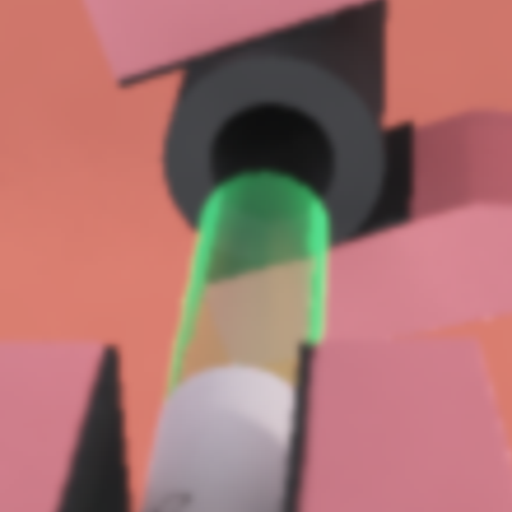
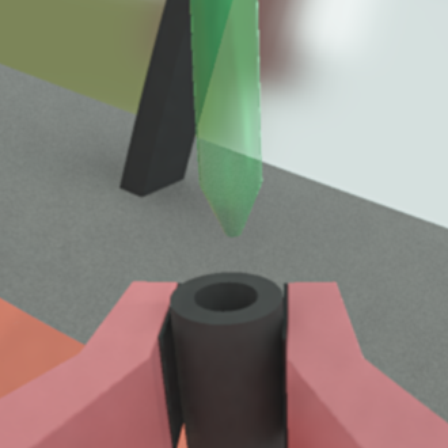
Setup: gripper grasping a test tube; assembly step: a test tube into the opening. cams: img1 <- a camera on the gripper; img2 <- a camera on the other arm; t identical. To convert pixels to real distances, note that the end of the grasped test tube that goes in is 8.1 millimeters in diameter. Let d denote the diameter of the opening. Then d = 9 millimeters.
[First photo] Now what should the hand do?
Move the test tube 1.8 mm further from the camera. Then guide it straight in.
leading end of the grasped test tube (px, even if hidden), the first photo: [270, 190]
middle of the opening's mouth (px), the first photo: [272, 162]
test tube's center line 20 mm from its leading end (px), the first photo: [252, 318]
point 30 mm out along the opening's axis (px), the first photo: [242, 349]
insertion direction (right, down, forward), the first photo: [0.01, -0.24, 0.97]
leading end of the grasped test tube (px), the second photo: [233, 234]
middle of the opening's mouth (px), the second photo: [226, 296]
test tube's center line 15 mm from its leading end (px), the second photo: [228, 121]
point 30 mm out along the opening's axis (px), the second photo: [215, 78]
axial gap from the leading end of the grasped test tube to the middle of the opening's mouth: 9.7 mm
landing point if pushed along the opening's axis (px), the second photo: [236, 299]
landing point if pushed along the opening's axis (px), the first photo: [278, 138]
